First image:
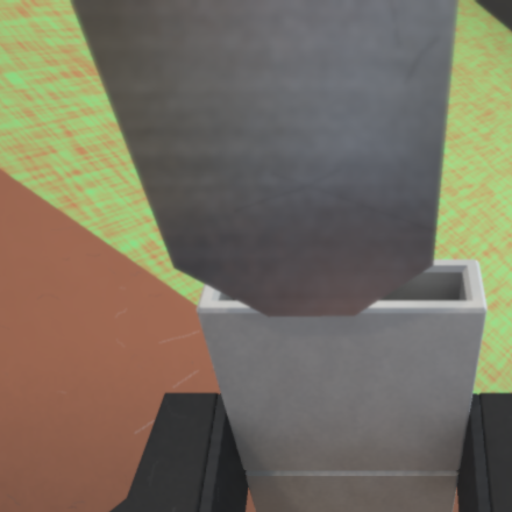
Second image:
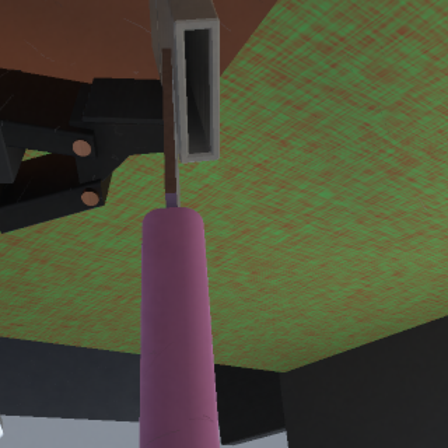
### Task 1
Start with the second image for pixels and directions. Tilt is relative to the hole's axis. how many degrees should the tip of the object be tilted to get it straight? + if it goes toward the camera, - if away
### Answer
+2°
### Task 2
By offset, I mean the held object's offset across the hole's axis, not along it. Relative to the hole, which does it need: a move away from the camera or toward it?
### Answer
away
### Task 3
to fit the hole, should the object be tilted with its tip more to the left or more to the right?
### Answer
left
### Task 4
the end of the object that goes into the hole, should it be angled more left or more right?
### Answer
left
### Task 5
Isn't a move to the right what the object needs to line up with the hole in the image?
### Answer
Yes
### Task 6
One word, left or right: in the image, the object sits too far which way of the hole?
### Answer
left
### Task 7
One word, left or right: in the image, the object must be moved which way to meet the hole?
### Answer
right
